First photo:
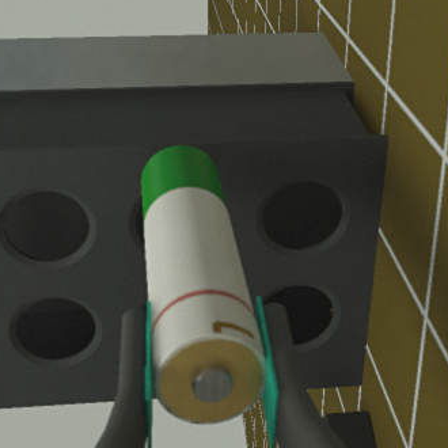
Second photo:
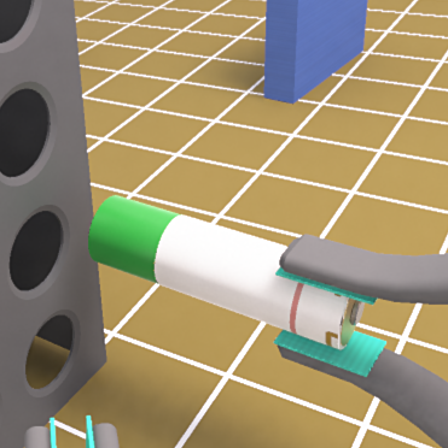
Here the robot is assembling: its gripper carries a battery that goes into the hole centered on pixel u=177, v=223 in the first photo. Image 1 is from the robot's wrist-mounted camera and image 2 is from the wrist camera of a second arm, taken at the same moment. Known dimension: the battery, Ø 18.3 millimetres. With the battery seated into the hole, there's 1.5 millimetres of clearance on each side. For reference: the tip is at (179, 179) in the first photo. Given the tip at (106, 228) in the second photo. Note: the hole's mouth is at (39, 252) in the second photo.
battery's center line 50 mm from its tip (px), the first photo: (202, 318)
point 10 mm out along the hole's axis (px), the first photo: (178, 246)
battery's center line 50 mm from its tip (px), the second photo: (288, 288)
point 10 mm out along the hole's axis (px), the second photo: (71, 263)
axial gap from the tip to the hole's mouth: 7.9 mm
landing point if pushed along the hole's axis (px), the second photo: (82, 220)
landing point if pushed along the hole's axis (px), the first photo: (178, 162)

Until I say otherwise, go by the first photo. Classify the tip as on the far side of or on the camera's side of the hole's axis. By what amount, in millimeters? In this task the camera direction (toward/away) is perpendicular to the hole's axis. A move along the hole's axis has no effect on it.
camera's side, 17.9 mm

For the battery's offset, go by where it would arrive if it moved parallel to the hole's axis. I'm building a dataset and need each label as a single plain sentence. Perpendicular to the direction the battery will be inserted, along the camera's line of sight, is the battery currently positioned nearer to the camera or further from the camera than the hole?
It is positioned nearer to the camera.

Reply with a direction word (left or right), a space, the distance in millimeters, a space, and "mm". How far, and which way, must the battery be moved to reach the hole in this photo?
left 1.5 mm

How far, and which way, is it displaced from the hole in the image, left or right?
1.5 mm right

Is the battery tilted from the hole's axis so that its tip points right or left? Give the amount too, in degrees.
left, 2°

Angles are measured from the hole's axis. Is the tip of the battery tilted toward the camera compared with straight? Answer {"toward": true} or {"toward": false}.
{"toward": false}

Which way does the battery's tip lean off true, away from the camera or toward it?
Away
